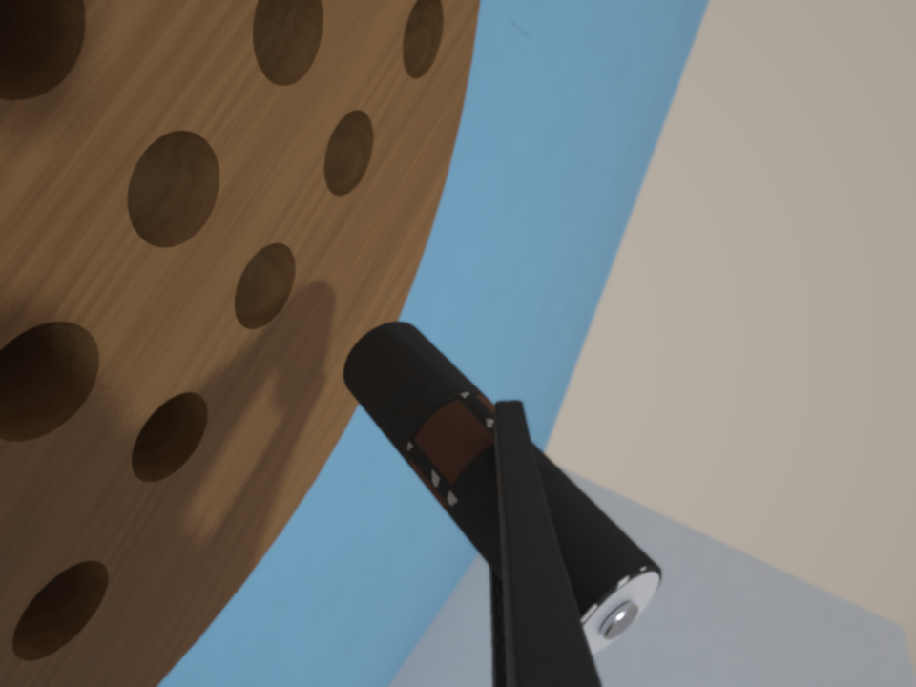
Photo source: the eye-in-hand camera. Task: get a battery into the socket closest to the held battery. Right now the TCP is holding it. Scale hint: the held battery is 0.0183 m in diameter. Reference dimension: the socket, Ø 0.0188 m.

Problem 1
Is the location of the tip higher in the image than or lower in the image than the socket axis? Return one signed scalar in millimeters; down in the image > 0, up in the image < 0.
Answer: 3.8

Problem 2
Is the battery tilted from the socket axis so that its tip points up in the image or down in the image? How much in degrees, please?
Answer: Up, 17°

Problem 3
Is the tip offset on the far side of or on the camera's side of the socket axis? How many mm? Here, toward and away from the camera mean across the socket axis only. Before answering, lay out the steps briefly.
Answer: Tip at (383, 359), socket at (266, 286)
Gap along the axis ≈ 27.8 mm
Pushed straight in, it lands at (272, 309)
Its miss has a component of 14.6 px away from the camera
Scale that way ≈ 2.68 px/mm
Offset = 14.6 / 2.68 = 5.4 mm
Answer: Far side, 5.4 mm

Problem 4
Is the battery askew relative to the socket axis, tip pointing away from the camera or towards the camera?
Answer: Away

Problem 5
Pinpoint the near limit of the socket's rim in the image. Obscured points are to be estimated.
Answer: (241, 274)

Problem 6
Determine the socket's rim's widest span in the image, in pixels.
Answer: 92 px

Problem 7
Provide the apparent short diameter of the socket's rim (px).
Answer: 52 px

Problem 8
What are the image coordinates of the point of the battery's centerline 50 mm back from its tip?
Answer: (545, 538)

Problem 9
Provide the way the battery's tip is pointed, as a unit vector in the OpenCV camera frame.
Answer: [-0.56, -0.53, 0.64]

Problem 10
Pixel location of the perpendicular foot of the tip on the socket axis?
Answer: (381, 337)
